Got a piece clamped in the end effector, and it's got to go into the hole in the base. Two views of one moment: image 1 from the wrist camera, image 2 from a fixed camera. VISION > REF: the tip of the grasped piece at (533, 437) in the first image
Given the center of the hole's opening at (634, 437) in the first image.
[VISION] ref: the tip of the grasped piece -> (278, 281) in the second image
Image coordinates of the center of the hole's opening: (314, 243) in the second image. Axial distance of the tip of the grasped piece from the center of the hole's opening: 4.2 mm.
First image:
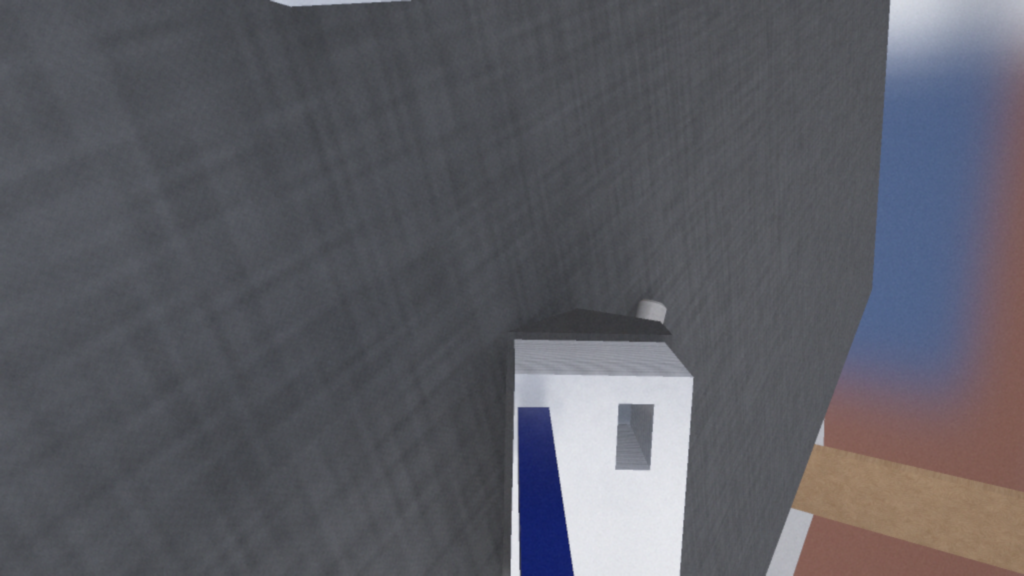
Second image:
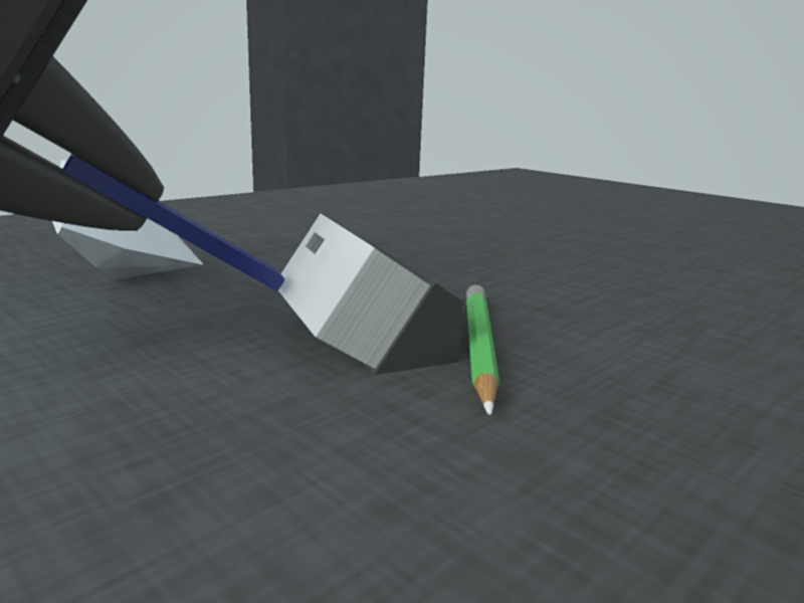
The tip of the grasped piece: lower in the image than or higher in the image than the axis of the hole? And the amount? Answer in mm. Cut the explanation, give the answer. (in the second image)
23.8 mm lower
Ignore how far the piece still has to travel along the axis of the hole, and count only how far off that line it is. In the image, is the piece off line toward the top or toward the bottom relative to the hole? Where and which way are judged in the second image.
Toward the bottom
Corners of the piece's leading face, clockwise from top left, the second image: (277, 273), (285, 280), (279, 289), (272, 282)
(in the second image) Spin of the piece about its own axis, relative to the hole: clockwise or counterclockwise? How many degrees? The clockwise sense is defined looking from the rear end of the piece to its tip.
1° counterclockwise
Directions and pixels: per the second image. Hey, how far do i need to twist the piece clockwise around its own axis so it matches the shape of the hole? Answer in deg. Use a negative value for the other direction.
1
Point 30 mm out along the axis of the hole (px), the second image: (260, 208)
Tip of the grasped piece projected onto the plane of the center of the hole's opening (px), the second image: (285, 285)
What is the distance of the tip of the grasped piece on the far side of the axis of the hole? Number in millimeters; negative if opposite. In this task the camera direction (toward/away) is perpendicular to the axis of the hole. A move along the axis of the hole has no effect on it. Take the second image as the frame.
3.3
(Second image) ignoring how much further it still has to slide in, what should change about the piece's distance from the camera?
make it closer
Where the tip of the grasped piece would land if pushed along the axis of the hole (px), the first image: (532, 430)
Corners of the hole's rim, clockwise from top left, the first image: (618, 403), (654, 404), (650, 470), (615, 469)
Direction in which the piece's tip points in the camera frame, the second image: [0.73, 0.46, 0.51]
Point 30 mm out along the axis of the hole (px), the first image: (661, 499)
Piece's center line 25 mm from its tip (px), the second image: (231, 254)
